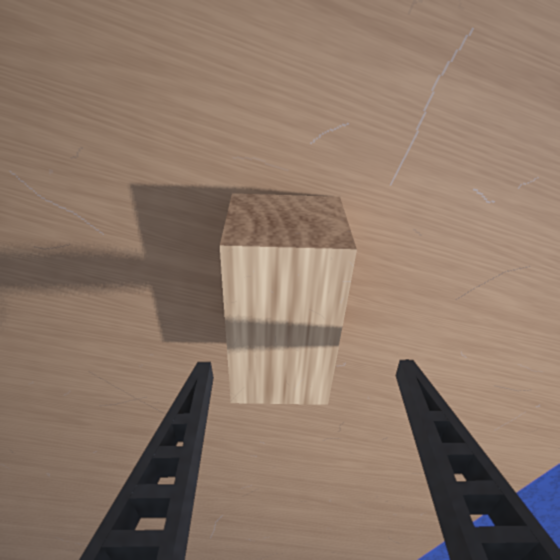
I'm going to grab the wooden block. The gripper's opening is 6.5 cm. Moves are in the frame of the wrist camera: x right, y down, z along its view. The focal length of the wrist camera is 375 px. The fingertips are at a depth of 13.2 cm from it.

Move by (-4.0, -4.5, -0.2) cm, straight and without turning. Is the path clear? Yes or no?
No

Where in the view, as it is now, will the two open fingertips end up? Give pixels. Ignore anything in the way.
(97, 241) and (284, 239)

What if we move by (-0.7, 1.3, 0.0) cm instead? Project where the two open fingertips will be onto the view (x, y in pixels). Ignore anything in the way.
(192, 406) and (376, 404)

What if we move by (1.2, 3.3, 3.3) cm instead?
(254, 427) and (402, 426)

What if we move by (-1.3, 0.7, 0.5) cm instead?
(179, 384) and (357, 382)

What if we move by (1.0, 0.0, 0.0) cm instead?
(242, 369) and (427, 367)

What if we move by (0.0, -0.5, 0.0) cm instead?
(212, 355) and (397, 353)
